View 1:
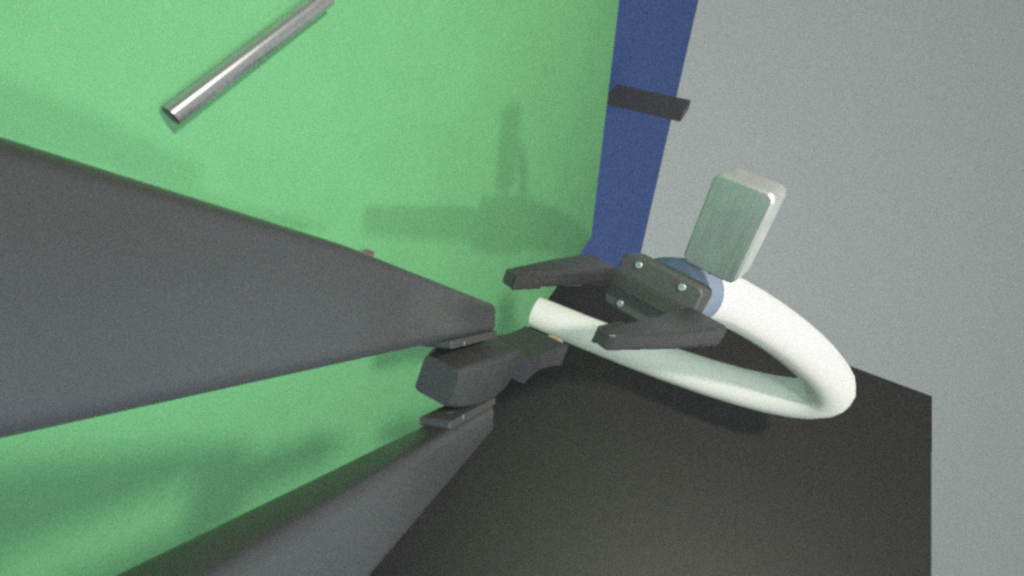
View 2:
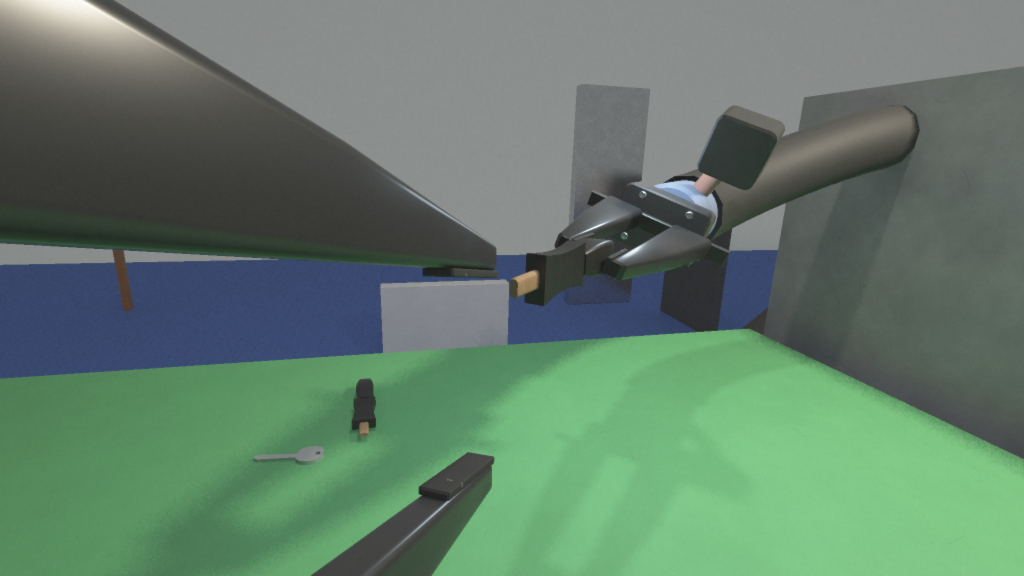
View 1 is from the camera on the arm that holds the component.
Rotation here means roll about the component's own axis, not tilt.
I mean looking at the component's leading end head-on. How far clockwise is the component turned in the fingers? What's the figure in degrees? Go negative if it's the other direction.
-19.4
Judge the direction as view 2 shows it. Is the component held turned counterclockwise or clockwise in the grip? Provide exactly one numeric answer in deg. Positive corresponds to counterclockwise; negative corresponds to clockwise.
19.4
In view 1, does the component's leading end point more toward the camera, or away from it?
away
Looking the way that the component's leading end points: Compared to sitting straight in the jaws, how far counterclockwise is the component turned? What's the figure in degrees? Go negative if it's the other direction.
-19.4
